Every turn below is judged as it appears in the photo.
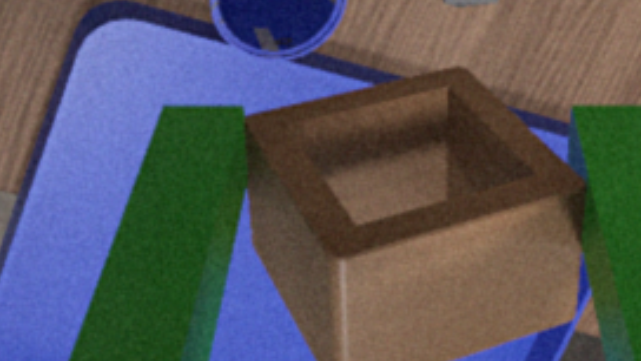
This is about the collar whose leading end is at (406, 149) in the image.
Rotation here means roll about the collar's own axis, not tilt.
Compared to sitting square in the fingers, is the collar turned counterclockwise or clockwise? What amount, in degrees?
25° counterclockwise
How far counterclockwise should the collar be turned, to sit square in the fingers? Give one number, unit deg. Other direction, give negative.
-25
